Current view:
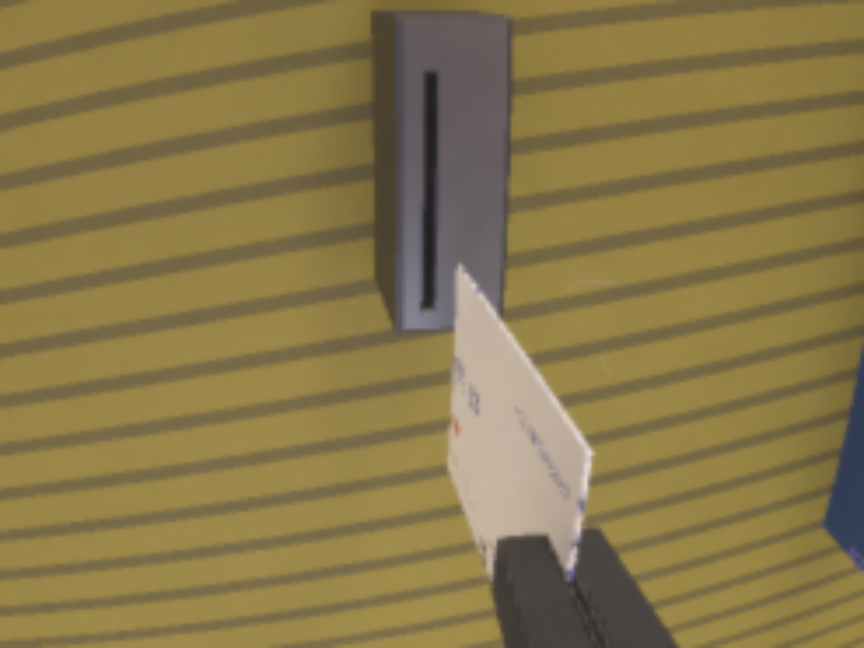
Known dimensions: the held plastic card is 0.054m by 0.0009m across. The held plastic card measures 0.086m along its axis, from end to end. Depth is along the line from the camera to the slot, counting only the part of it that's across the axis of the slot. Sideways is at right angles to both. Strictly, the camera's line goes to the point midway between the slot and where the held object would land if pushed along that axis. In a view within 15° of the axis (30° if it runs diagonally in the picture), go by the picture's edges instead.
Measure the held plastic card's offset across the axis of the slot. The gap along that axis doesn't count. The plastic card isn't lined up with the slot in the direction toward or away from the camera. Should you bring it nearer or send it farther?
Nearer
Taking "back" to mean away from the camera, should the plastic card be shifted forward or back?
forward
